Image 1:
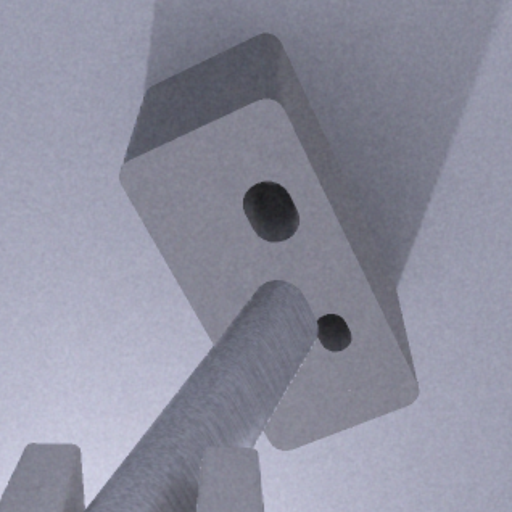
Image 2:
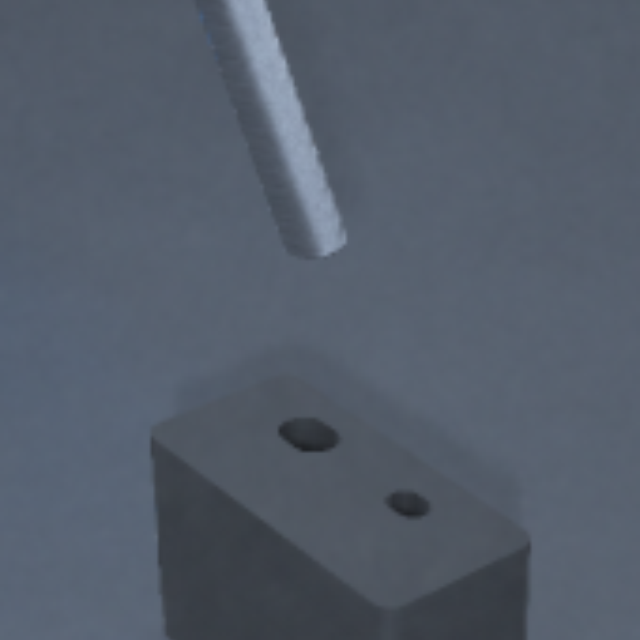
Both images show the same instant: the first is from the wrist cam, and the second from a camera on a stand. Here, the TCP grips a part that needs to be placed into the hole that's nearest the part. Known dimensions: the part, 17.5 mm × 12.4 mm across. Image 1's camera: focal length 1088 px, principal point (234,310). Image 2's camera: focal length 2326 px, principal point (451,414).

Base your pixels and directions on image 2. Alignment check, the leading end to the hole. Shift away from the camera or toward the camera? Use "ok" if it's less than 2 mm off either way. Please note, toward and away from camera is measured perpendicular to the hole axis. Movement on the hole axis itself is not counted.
ok
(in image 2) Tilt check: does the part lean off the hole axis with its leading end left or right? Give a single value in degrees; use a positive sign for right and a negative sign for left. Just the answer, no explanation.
+17
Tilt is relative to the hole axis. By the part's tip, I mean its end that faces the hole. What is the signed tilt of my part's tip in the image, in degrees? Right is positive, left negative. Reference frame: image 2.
17°
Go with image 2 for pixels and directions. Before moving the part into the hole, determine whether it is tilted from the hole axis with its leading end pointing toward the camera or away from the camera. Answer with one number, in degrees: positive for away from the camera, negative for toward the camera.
-3
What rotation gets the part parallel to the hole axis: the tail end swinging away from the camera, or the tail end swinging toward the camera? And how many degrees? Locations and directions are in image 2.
Toward, 3°
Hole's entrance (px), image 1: (271,212)
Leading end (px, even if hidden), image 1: (286,315)
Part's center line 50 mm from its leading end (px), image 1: (213,422)
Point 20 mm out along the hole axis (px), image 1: (271,245)
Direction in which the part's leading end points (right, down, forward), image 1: [0.30, -0.38, 0.88]
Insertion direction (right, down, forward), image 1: [0.02, -0.48, 0.88]
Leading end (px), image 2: (317,246)
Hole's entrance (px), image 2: (309,434)
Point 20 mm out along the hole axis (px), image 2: (307,367)
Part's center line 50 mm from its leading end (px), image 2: (250,60)
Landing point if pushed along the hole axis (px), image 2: (321,434)
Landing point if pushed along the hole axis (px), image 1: (282,214)
